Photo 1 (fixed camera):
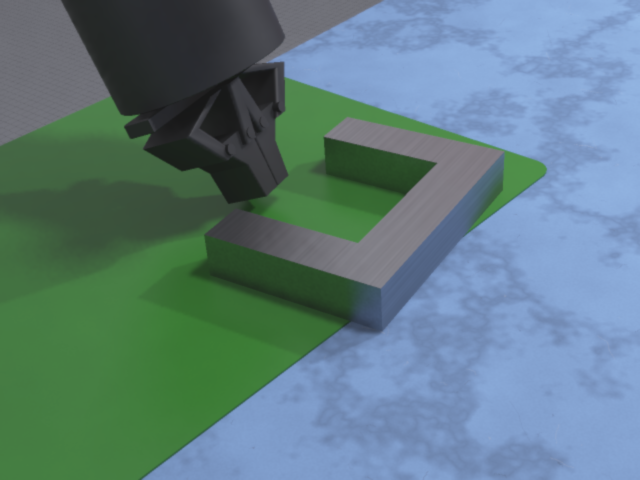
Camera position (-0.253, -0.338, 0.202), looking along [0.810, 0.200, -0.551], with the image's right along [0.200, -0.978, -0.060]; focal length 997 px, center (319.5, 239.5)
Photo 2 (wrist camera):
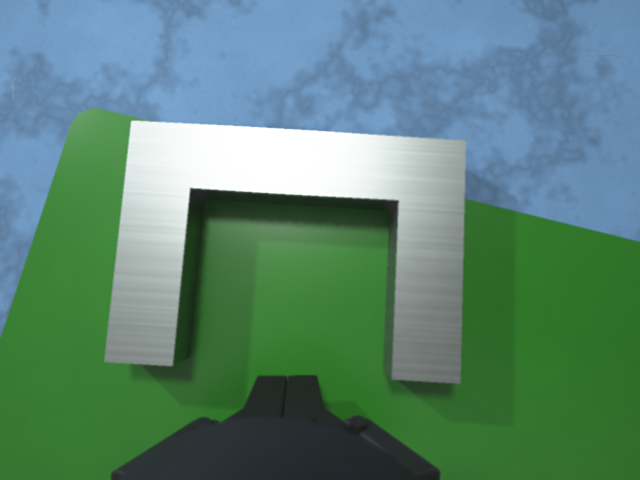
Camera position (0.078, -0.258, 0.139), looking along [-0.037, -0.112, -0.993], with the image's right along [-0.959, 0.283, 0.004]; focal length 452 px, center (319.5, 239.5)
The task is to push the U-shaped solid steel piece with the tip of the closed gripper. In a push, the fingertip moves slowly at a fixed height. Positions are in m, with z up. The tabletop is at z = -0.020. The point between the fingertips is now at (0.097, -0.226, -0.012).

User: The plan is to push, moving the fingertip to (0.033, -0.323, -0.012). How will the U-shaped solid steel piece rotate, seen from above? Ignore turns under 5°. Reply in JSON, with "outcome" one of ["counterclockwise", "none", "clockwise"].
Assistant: {"outcome": "counterclockwise"}

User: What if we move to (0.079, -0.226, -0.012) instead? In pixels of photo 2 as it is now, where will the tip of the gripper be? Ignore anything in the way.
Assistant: (342, 388)

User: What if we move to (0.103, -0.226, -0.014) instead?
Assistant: (270, 409)
